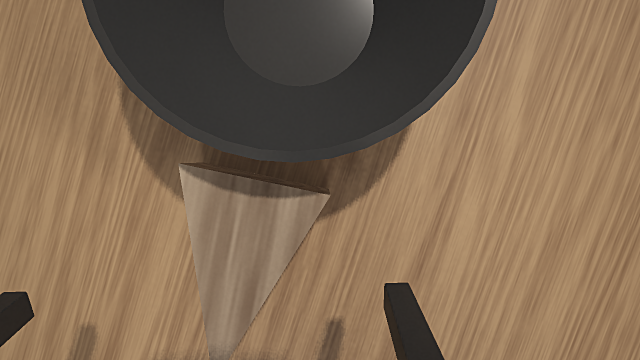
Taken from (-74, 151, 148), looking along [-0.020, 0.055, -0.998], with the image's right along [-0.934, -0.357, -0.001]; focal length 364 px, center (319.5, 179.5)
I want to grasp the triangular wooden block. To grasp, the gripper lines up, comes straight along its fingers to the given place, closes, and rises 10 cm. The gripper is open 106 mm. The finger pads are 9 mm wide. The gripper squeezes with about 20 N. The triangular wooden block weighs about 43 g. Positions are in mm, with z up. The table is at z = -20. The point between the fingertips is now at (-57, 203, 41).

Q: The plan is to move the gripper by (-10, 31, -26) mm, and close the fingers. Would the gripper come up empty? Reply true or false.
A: true
